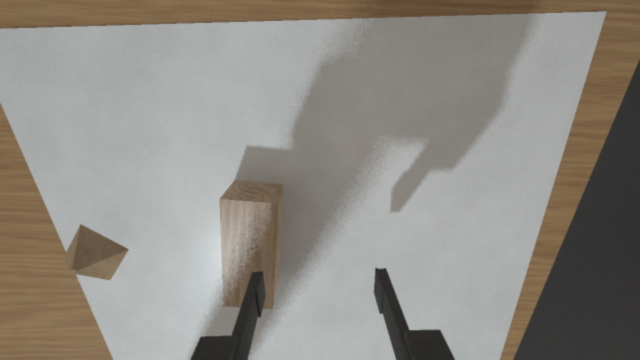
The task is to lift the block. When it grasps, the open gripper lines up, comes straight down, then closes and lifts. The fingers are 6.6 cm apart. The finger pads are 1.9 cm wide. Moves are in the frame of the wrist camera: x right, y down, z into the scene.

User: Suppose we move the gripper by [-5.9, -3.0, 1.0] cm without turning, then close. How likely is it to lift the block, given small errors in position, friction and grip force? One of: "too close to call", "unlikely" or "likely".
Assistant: too close to call

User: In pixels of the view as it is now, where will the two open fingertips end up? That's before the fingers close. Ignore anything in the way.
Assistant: [174, 230] and [278, 227]
